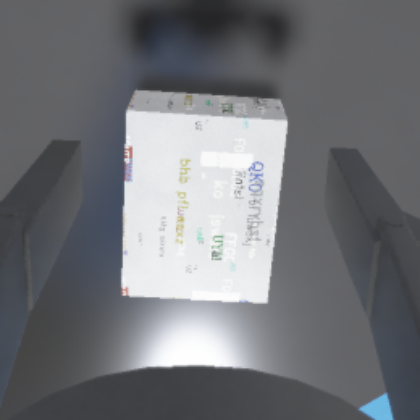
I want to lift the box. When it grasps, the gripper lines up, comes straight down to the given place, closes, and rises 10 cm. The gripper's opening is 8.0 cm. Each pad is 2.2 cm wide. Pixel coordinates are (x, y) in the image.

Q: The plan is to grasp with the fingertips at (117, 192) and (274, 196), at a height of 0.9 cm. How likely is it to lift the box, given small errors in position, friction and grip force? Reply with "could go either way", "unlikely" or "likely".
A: could go either way
